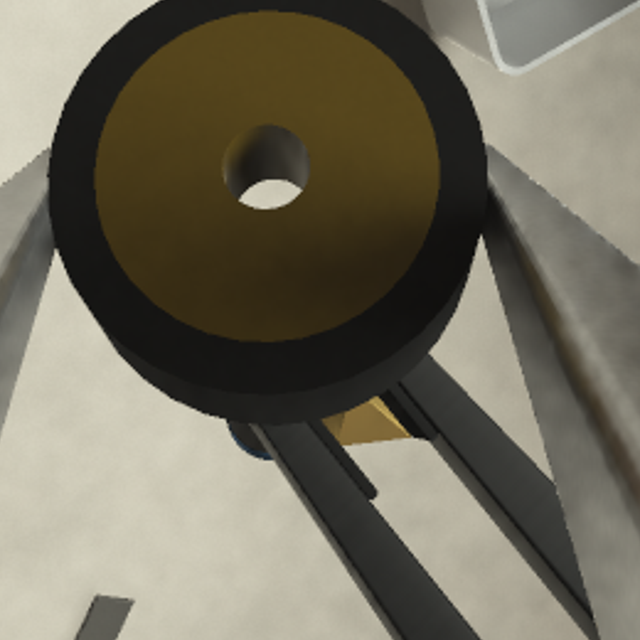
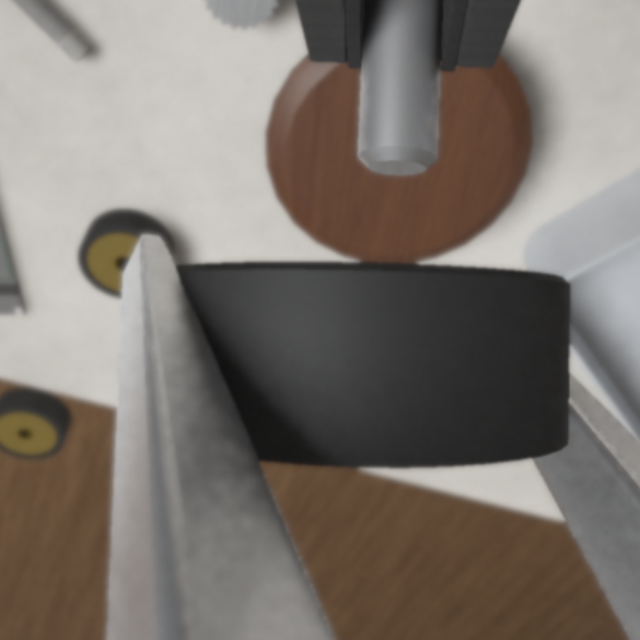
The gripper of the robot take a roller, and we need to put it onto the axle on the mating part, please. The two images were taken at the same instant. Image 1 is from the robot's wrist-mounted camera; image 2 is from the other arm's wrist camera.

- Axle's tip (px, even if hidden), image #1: (273, 283)
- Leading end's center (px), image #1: (274, 217)
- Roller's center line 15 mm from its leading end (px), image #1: (267, 172)
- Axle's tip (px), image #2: (397, 168)
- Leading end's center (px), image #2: (364, 276)
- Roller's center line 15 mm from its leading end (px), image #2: (361, 409)
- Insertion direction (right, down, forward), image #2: [0.04, -1.00, 0.08]
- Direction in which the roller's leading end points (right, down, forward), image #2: [0.02, -1.00, 0.02]
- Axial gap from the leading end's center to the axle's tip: 11.6 mm
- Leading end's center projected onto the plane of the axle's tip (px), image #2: (369, 174)
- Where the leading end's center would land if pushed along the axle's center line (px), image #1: (273, 244)
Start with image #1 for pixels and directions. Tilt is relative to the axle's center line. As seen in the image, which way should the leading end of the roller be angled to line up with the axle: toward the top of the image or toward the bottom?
top
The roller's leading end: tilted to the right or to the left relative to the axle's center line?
Right
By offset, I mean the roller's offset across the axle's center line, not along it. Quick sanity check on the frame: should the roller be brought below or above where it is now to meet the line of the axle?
Below
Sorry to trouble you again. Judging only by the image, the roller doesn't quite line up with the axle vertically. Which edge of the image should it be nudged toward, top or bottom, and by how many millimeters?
Bottom, 4.6 mm
